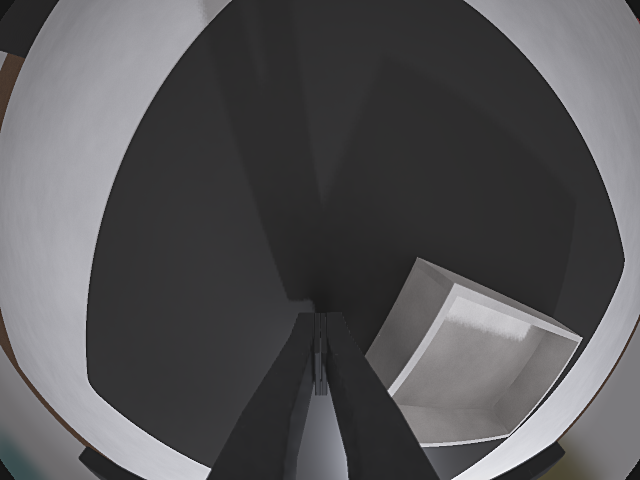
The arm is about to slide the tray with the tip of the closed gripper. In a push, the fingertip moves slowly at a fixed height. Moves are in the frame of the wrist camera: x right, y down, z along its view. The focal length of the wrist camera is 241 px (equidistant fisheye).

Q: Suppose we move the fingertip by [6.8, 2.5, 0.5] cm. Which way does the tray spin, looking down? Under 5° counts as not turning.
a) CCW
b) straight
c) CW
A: b

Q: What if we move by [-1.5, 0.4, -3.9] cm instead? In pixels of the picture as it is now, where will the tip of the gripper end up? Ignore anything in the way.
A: [274, 385]

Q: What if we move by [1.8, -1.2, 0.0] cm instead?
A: [359, 308]
